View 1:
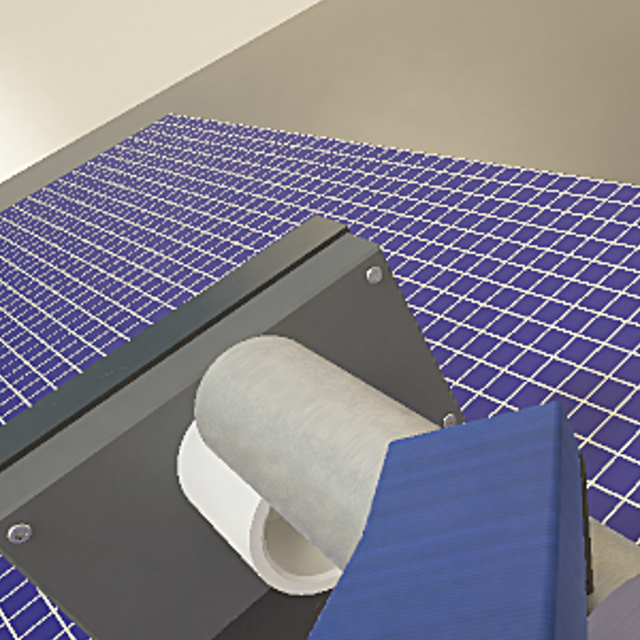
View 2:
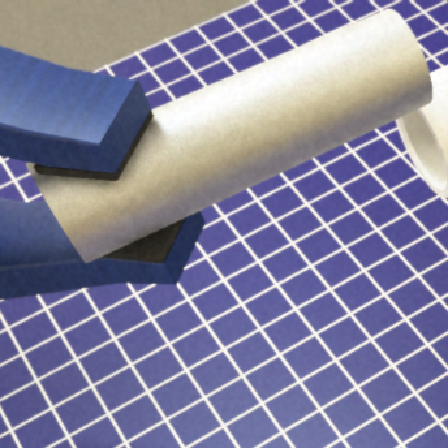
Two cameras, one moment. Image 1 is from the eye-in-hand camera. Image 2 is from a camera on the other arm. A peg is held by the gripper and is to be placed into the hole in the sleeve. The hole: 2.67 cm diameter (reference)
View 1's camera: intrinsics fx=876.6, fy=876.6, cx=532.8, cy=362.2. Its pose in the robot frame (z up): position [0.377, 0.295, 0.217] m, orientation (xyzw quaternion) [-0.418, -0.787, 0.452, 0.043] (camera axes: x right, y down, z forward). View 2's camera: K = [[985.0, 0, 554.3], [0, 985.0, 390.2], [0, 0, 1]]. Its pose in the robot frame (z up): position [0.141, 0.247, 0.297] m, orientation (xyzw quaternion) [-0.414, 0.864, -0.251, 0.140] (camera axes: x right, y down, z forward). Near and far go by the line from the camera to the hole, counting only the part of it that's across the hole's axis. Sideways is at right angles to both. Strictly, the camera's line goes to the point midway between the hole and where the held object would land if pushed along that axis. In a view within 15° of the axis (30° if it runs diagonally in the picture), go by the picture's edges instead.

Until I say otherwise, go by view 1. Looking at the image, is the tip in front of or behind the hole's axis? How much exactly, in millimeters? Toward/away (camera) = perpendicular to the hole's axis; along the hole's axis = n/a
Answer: In front, 31 mm
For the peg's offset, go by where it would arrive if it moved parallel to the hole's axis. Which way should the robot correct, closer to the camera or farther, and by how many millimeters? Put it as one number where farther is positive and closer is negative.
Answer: +31 mm
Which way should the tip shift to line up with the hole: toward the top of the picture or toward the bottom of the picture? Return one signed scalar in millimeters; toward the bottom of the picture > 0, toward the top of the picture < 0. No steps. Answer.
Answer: 10
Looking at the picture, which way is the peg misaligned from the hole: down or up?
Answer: Up
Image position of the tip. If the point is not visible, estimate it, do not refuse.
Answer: (262, 401)
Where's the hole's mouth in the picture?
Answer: (326, 520)
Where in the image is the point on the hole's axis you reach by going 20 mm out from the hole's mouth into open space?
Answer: (376, 563)
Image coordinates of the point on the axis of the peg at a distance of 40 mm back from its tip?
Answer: (371, 481)
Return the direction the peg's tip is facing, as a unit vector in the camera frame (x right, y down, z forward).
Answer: [-0.65, -0.29, 0.70]
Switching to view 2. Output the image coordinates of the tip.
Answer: (408, 57)
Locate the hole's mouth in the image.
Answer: (421, 144)
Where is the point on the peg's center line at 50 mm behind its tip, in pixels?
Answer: (235, 134)
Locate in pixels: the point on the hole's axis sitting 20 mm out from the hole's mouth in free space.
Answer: (361, 172)
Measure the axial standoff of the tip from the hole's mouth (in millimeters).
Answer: 0 mm
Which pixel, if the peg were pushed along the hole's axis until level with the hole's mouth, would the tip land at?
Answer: (408, 57)
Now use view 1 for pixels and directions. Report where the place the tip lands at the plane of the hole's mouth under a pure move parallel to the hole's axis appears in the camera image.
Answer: (262, 400)
